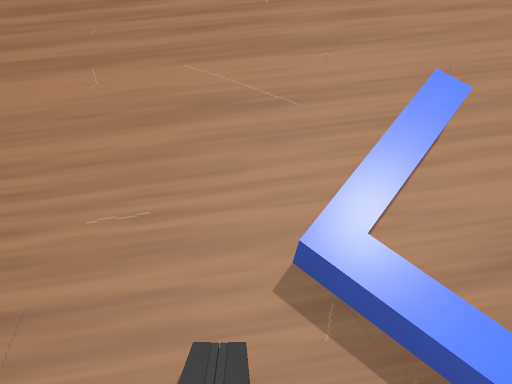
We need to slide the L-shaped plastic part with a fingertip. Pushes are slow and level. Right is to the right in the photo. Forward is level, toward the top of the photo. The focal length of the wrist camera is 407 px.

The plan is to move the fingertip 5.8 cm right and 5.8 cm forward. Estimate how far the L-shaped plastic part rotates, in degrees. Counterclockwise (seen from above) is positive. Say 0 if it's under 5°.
-17

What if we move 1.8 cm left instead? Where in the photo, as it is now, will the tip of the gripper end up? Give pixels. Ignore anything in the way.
(165, 368)

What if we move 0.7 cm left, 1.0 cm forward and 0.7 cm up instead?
(198, 334)

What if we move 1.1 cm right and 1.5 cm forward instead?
(255, 322)
